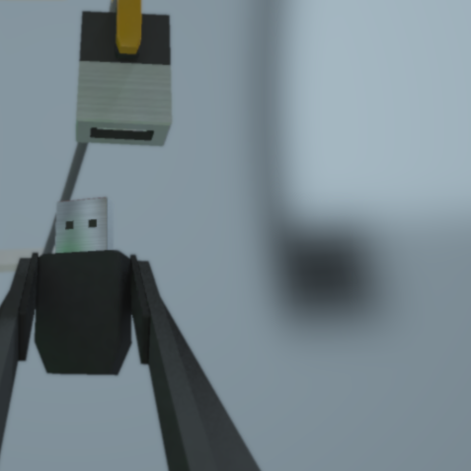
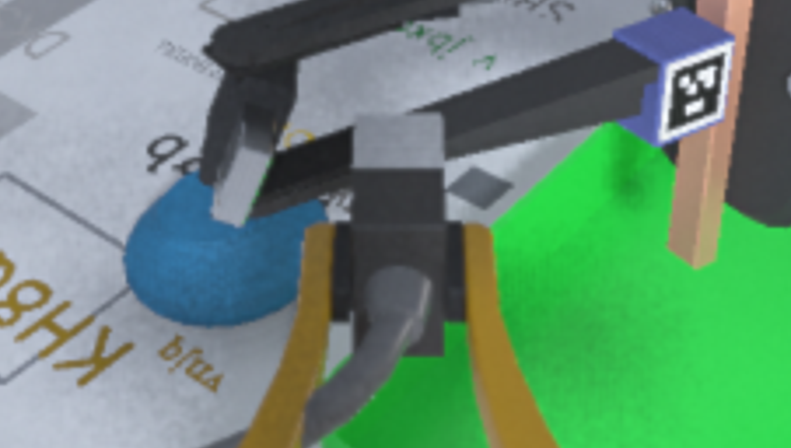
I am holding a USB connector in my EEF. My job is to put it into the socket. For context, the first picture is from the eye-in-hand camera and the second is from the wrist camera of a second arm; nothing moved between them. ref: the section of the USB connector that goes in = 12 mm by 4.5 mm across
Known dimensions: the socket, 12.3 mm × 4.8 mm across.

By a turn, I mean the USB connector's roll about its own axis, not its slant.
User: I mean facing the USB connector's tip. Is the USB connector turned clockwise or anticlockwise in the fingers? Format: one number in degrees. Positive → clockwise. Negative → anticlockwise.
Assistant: 21
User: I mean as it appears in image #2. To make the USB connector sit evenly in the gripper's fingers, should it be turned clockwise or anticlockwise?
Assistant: Anticlockwise
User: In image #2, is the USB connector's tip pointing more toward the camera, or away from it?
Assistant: Toward
